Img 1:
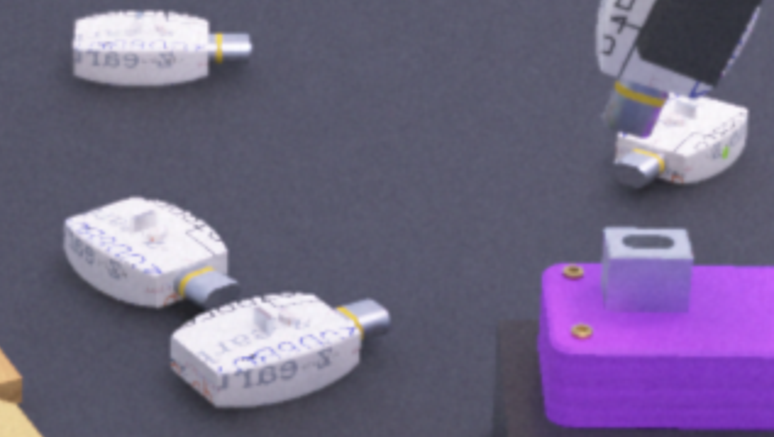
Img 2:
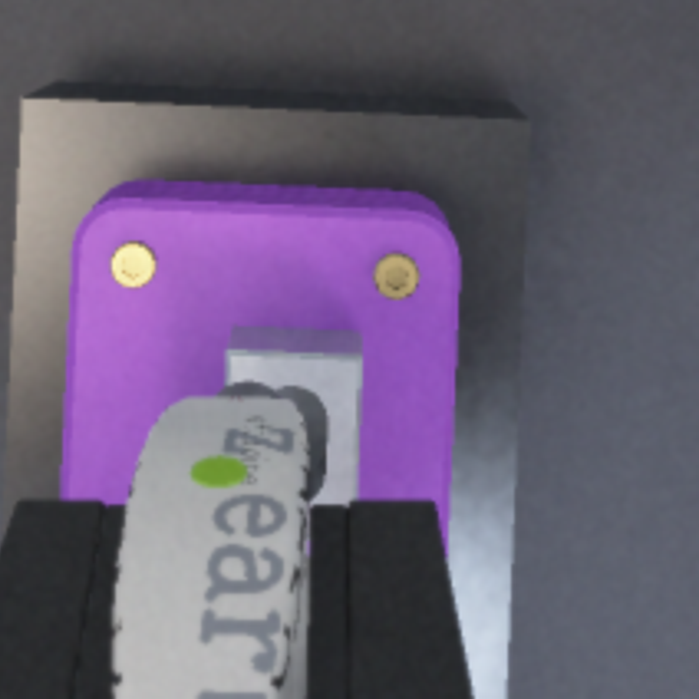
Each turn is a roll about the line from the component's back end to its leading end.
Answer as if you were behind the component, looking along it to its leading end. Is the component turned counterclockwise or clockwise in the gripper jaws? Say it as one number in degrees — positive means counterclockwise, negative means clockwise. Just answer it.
0
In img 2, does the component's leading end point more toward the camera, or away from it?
away
